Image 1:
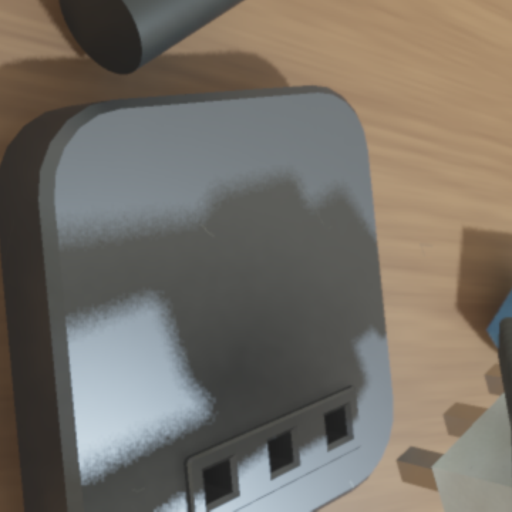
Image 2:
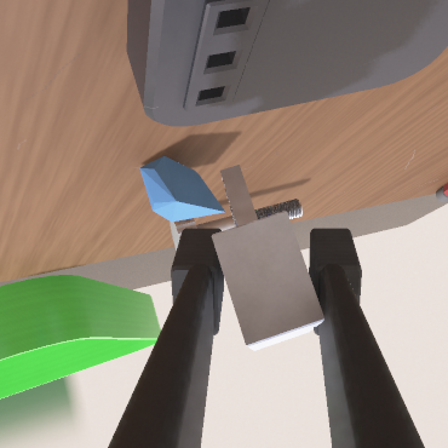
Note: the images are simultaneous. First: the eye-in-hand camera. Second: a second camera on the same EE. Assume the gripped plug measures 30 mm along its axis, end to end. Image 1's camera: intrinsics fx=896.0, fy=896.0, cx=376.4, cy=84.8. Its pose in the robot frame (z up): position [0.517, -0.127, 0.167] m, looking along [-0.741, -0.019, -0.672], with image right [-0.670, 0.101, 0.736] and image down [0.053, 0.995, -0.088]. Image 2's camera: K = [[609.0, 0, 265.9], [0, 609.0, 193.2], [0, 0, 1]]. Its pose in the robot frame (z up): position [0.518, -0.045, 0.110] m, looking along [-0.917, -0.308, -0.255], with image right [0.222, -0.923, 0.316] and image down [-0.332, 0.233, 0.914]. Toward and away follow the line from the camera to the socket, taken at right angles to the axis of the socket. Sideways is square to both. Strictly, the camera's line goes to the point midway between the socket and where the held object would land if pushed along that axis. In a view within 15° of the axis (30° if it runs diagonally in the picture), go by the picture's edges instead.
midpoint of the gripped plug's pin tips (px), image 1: (452, 418)
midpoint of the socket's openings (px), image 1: (284, 452)
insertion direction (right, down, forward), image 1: [-0.74, 0.09, 0.67]
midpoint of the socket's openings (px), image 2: (222, 62)
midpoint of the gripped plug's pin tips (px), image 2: (234, 188)
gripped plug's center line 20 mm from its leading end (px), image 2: (266, 285)
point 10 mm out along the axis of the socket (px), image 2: (240, 113)
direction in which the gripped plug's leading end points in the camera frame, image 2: [-0.32, -0.91, 0.25]
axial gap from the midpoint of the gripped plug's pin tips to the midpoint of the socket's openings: 16.1 mm
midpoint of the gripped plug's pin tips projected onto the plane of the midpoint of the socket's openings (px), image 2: (210, 117)
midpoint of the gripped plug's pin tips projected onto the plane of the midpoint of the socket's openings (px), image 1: (377, 403)
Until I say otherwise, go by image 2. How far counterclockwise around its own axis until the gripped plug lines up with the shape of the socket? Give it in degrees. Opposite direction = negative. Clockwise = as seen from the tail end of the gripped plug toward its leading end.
-14
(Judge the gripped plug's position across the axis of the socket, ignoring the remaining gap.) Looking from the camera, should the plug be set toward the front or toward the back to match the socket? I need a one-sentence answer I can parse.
It should be set toward the front.
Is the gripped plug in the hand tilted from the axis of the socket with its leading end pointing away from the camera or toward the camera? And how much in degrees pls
0°
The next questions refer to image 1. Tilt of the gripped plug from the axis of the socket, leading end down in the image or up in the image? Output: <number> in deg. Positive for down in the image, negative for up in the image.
0
